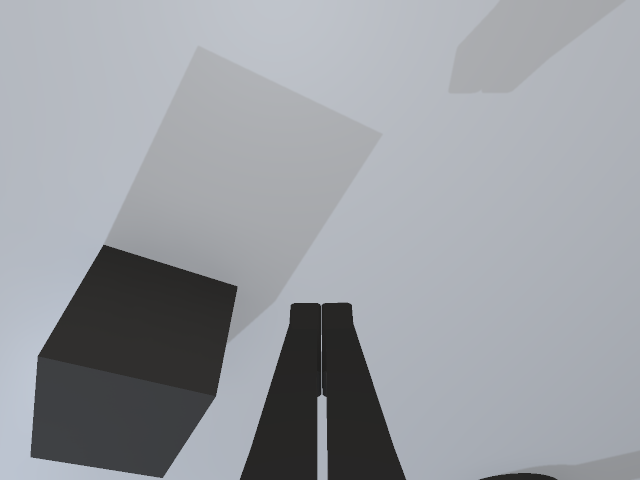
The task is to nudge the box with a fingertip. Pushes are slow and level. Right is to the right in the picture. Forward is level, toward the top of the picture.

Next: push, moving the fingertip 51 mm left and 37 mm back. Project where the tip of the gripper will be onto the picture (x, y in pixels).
(184, 378)

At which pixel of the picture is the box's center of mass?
(135, 370)

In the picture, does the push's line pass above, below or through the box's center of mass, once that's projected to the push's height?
Through it

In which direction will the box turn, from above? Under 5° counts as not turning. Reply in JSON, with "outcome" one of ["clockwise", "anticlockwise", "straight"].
{"outcome": "straight"}

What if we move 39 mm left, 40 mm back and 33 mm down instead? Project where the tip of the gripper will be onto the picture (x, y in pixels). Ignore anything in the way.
(230, 313)
